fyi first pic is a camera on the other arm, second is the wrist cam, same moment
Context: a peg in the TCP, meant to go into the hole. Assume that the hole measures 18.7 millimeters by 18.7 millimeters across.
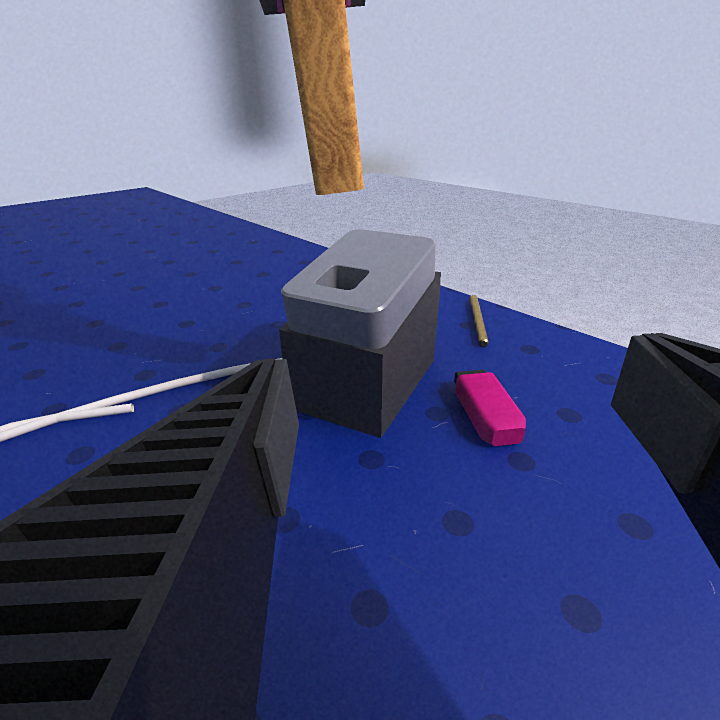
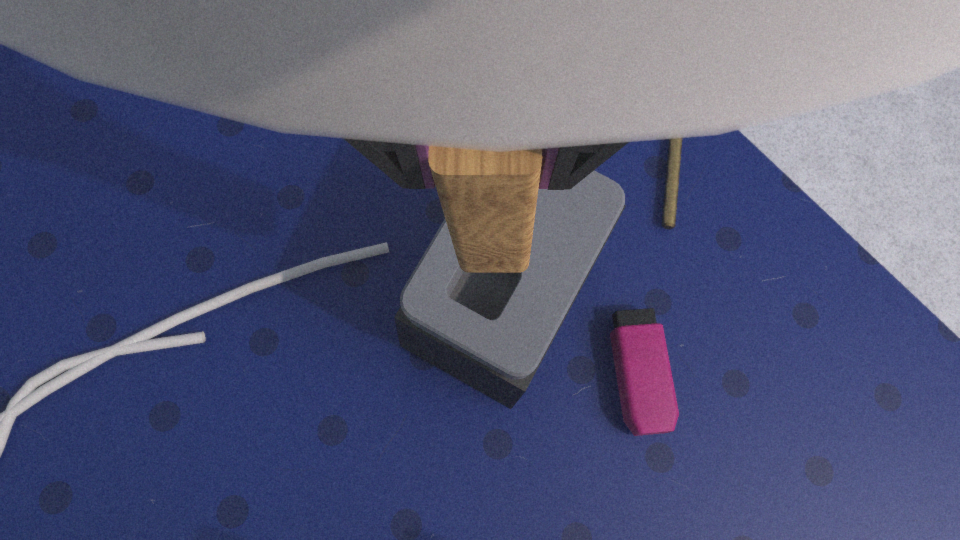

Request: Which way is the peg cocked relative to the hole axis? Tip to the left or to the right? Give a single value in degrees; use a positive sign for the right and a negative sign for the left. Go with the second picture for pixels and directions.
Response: 2
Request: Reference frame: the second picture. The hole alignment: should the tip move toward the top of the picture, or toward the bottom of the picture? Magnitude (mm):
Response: 4.5 mm down
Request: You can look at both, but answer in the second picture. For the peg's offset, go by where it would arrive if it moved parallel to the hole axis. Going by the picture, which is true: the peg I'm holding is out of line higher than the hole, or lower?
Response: higher
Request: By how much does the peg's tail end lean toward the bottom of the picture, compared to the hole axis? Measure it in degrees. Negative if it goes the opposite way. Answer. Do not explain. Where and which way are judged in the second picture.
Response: -1
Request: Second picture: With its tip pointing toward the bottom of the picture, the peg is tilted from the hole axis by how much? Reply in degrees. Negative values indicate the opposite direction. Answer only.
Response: 1
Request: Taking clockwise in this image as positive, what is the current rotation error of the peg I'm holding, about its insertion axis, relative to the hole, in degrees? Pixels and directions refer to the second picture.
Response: -29°
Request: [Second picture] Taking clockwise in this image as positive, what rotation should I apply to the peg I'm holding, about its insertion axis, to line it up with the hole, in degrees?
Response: +29°
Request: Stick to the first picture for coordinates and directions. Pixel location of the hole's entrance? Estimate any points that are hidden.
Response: (342, 276)
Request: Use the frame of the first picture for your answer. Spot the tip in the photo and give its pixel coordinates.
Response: (339, 185)
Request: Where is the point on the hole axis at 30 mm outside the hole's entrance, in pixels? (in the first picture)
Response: (334, 207)
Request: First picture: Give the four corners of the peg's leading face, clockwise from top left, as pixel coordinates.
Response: (316, 181), (361, 176), (364, 189), (315, 195)
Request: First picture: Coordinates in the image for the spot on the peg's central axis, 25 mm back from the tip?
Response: (329, 112)
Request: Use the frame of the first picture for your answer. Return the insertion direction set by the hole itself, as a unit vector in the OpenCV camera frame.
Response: [0.07, 0.78, 0.62]
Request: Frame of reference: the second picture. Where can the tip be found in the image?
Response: (494, 238)
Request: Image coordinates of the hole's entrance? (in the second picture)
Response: (483, 282)
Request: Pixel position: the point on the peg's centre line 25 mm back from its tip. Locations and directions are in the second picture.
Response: (491, 208)
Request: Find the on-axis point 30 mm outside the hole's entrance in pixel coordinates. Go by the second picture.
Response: (483, 261)
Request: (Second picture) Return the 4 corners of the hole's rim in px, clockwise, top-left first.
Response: (472, 242), (524, 271), (495, 323), (442, 293)
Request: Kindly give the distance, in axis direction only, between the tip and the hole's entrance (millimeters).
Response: 36.6
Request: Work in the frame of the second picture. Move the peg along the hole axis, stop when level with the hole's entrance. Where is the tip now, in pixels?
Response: (492, 268)
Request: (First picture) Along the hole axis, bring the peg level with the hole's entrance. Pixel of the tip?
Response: (348, 271)
